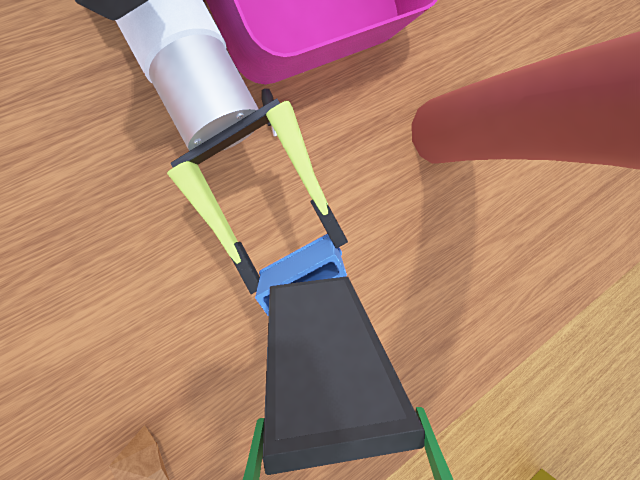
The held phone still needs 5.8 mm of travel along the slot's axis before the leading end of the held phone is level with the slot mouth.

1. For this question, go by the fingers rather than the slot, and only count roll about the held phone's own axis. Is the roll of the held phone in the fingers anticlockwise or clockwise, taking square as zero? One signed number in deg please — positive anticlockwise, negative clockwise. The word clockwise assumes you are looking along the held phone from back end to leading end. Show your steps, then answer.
Across its leading end, its midline runs from (270, 291) to (348, 281)
Square in the fingers, that would run from (270, 291) to (348, 281)
So it's rolled about 0°
Answer: 0
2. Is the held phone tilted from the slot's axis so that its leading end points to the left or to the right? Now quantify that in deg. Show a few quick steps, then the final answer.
Leading end at (310, 286)
50 mm back along its center line: (319, 329)
If it were straight, that would be at (313, 332)
The difference has a component of 6.1 px to the right
At about 2.02 px/mm, that's 6.1 / 2.02 = 3.0 mm
Its back end leans asin(3.0 / 50) = 3° that way, so its leading end points to the left
Answer: 3 degrees left
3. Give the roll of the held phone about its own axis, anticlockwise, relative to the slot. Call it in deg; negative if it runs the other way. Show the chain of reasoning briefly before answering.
Across its leading end, its midline runs from (270, 291) to (348, 281)
Matched to the slot, that would run from (275, 305) to (344, 266)
So it's rolled about 24° clockwise
Answer: -24
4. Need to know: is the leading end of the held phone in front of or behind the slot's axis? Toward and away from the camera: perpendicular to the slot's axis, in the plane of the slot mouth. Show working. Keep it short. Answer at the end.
Leading end at (310, 286), slot at (300, 286)
Gap along the axis ≈ 5.8 mm
Pushed straight in, it lands at (309, 282)
Its miss has a component of 3.7 px toward the viewer
Scale that way ≈ 1.4 px/mm
Offset = 3.7 / 1.4 = 2.6 mm
Answer: in front
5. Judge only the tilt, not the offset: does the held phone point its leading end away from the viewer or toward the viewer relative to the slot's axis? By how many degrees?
2 degrees away
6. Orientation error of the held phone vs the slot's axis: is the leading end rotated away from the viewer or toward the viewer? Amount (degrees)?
2 degrees away
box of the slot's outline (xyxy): [263, 262, 338, 309]
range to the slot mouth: 22.9 cm
